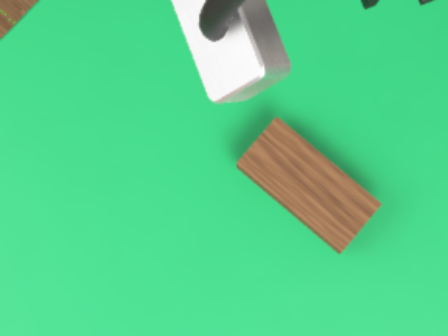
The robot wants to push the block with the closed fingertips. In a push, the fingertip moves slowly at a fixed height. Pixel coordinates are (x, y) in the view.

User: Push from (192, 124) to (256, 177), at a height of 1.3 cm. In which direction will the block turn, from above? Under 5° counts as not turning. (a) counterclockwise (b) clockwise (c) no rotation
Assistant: a
